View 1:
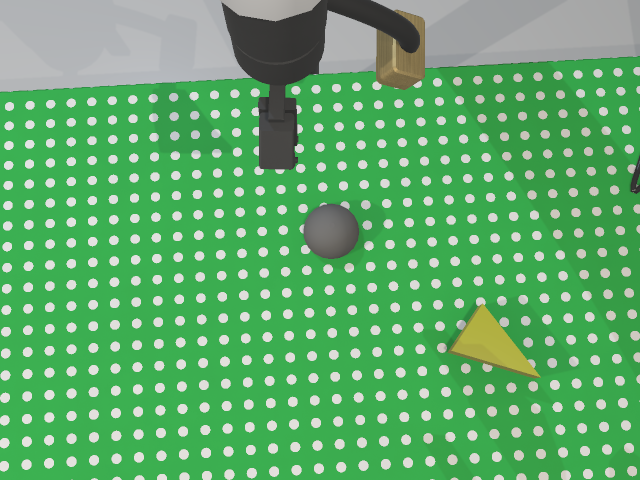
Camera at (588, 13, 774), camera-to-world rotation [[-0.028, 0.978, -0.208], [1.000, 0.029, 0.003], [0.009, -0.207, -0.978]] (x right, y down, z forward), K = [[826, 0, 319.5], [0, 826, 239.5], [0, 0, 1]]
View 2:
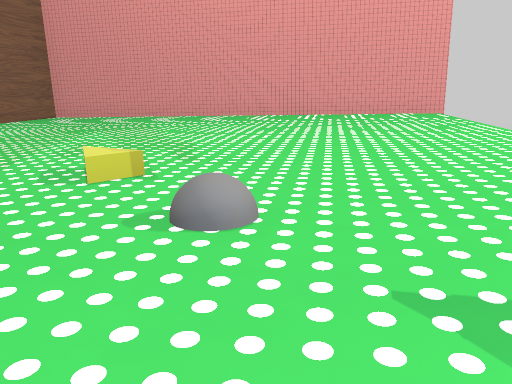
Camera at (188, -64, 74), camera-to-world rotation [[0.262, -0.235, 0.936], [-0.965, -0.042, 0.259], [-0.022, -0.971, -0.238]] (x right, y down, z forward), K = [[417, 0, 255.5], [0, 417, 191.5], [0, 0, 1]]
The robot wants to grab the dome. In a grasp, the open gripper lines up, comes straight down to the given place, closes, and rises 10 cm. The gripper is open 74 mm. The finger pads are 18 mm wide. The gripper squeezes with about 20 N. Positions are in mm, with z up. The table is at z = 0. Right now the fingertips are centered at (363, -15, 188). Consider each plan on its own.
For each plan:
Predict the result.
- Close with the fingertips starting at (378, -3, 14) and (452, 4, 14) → It slips out as the fingers close.
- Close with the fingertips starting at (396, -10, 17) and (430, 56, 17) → It slips out of the fingers as they lift.
